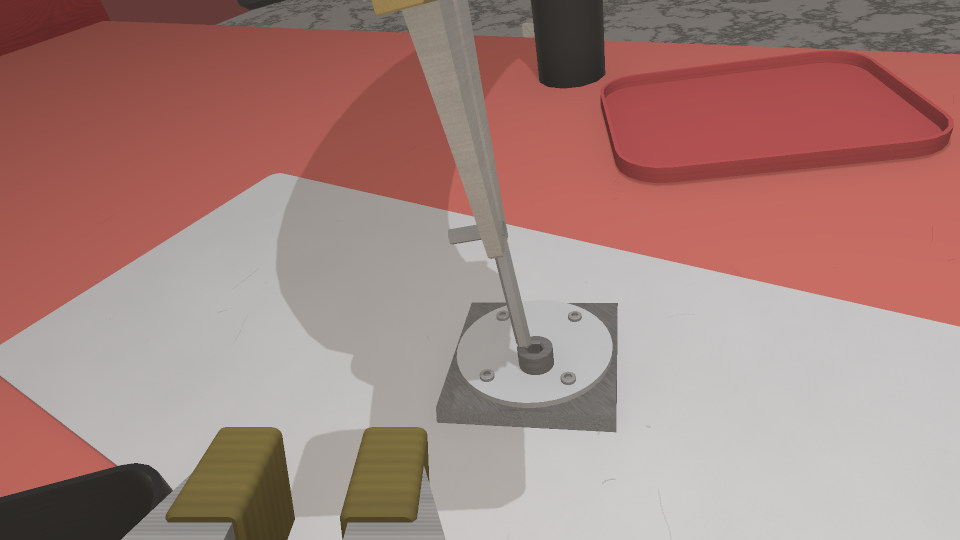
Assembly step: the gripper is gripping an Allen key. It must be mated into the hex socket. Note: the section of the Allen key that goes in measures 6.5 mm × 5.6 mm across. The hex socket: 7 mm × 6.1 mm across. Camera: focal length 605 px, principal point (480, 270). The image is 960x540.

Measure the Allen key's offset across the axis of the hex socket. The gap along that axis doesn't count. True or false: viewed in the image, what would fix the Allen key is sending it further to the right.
True
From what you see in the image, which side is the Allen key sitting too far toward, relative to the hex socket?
The left
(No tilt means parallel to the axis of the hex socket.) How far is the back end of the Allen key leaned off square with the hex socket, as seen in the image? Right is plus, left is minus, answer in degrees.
-6°
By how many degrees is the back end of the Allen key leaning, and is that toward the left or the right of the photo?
6°, toward the left.
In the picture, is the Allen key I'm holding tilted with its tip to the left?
No
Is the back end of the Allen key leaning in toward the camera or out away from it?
away
